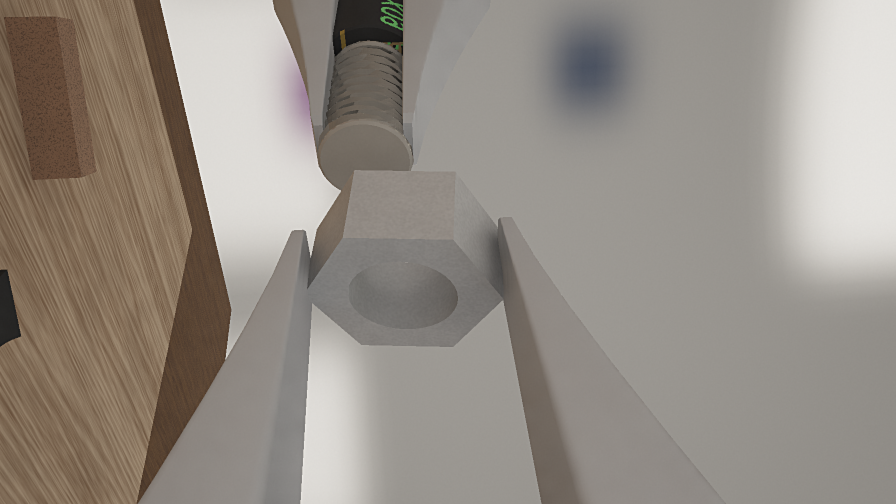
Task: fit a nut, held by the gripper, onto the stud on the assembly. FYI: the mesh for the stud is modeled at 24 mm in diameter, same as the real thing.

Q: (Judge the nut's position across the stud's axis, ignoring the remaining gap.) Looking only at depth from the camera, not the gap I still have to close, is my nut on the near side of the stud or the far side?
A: It's on the far side.

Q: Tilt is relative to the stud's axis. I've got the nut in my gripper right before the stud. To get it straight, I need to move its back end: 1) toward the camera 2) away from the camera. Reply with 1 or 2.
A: 1

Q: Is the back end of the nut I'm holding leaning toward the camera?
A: No.

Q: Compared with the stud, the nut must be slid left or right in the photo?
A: Left

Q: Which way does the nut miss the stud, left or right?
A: right

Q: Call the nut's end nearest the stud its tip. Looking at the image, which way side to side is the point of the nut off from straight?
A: Right

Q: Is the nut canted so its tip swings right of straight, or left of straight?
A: Right
